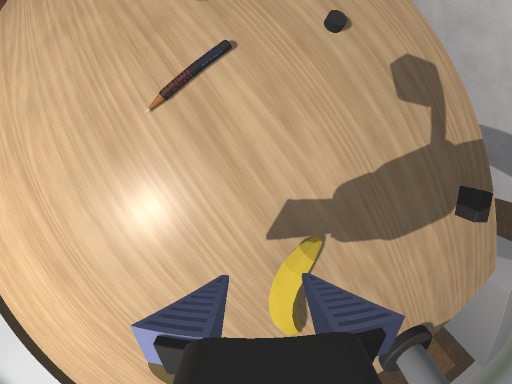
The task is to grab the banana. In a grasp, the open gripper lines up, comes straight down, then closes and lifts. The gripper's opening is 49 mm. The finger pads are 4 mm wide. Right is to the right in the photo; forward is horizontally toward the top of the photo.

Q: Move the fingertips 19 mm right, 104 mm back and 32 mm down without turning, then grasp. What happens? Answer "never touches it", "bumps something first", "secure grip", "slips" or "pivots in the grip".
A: never touches it

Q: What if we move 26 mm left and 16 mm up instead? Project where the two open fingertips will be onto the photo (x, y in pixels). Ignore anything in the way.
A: (184, 289) and (264, 291)

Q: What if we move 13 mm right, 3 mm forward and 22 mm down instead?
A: (249, 259) and (313, 256)

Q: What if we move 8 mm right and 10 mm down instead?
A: (242, 270) and (310, 267)

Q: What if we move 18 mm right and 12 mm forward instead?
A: (255, 262) and (329, 258)

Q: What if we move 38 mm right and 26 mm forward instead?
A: (287, 243) and (358, 238)

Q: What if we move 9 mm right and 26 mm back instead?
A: (242, 306) and (309, 304)

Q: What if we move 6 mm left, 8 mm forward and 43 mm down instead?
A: (227, 242) and (285, 241)

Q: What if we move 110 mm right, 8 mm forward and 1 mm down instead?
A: (380, 259) and (425, 251)
